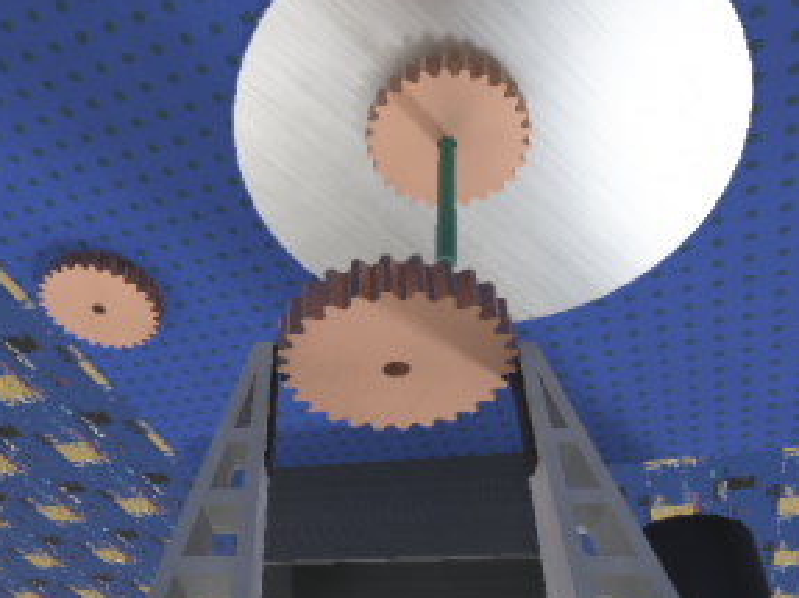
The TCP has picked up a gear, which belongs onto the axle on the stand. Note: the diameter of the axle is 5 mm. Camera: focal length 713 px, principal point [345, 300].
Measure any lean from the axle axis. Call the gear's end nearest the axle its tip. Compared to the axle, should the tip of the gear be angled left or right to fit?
Right.
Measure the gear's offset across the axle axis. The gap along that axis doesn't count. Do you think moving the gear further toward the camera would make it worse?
Yes
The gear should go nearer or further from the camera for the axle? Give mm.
Further, 7.1 mm.
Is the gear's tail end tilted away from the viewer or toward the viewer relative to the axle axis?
Away
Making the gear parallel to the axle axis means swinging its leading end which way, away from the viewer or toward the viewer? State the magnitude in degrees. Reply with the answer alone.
Away, 4.1°
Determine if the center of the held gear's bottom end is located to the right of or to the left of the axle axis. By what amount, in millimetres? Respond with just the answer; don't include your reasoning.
Left, 10.9 mm
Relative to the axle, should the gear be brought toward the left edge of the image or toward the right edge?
It should be brought toward the right edge.
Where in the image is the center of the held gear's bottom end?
[394, 333]
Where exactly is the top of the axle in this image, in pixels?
[445, 263]
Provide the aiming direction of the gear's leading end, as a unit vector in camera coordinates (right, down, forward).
[0.00, -0.76, 0.65]
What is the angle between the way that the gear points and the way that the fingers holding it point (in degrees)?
0.0°
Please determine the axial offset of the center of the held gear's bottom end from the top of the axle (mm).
30.0 mm
